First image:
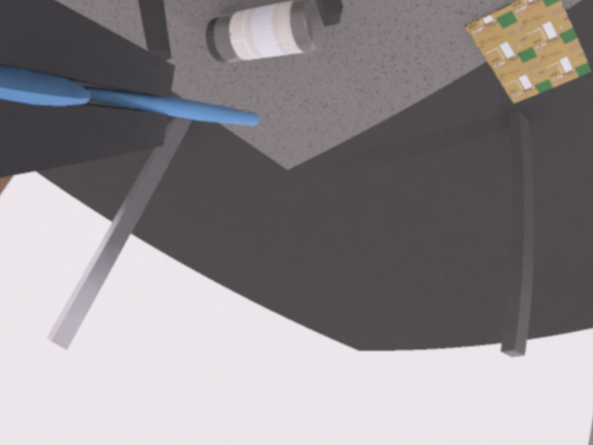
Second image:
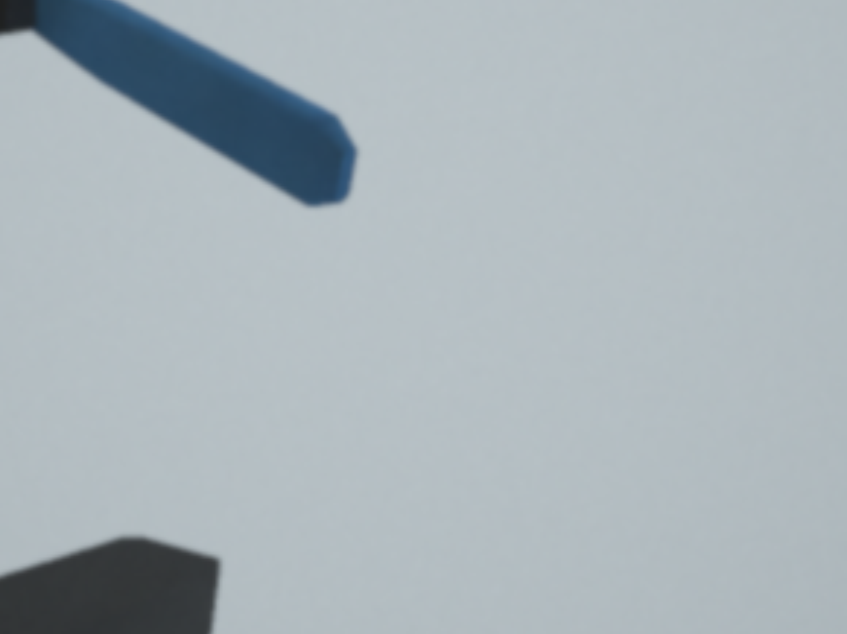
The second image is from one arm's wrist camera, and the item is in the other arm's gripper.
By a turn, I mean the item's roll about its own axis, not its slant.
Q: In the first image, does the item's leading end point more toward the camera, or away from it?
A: away
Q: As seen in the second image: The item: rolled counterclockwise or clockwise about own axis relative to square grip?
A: counterclockwise
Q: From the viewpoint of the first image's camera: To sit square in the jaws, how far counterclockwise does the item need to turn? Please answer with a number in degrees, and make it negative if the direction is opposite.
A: +5
